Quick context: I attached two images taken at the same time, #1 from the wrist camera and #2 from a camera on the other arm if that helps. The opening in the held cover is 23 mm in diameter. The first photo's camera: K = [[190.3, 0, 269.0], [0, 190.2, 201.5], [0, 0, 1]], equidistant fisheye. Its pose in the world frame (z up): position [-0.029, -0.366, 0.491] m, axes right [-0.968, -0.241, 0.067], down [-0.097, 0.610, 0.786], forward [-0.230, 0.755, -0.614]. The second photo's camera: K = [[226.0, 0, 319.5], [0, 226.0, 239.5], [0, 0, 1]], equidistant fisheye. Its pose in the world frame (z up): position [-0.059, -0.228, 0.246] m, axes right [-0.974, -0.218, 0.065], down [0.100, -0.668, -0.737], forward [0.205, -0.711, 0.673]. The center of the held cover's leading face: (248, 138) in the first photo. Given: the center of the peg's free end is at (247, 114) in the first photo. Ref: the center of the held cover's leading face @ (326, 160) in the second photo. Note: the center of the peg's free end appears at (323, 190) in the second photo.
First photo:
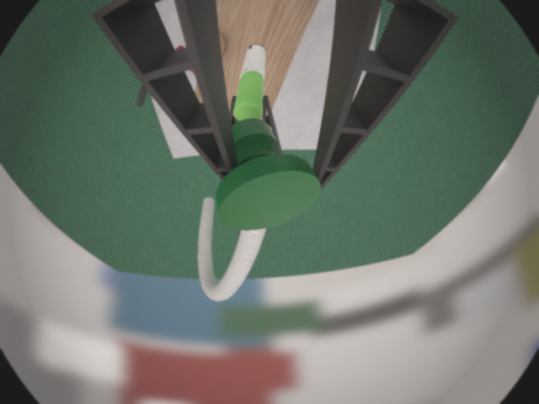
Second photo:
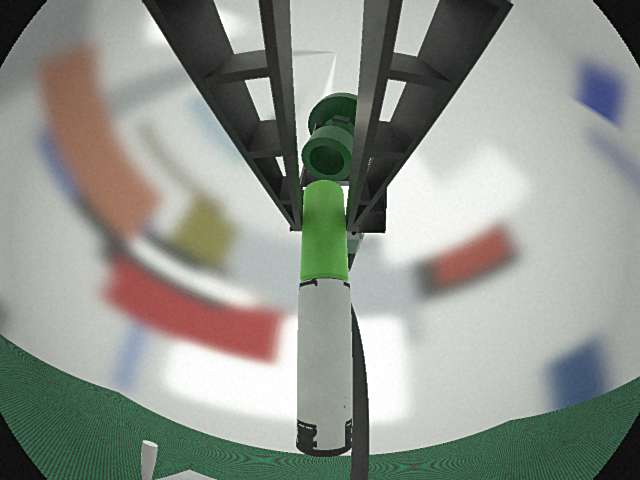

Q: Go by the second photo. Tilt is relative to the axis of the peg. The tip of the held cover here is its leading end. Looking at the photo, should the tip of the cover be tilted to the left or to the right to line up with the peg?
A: To the right.

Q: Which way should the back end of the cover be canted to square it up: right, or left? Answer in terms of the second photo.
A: It should be canted left.

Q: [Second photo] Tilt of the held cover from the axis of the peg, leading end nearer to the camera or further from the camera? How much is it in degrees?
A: nearer, 8.3°

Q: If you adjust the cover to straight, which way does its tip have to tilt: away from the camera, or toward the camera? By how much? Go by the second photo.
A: Away from the camera, 8.3 degrees

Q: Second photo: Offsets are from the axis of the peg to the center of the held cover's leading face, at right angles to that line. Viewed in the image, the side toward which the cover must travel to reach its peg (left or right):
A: Left

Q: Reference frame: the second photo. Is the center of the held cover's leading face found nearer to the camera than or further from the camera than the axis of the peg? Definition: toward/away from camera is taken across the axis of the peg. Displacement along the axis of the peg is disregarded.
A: nearer

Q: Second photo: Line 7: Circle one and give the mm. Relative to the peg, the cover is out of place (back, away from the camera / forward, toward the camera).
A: Forward, toward the camera, 1.6 mm

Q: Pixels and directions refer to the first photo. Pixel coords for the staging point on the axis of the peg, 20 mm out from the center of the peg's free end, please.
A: (245, 133)

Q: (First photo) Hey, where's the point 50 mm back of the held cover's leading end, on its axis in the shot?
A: (267, 195)

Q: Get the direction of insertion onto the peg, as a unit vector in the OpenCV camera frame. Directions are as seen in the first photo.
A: [0.00, -0.92, 0.38]

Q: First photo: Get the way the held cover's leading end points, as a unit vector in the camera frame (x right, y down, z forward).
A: [-0.28, -0.83, 0.48]

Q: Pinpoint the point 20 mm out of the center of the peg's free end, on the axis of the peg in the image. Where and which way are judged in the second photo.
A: (323, 166)

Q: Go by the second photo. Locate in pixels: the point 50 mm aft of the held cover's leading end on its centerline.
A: (342, 127)

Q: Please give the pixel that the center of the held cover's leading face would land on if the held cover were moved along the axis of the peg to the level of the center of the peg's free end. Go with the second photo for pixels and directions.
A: (327, 189)

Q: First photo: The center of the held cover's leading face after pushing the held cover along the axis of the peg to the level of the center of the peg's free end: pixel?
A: (250, 116)

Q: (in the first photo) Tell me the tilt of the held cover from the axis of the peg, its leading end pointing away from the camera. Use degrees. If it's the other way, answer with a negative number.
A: 10.0

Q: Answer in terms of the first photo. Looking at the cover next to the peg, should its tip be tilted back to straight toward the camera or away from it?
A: Its tip should be tilted back toward the camera.
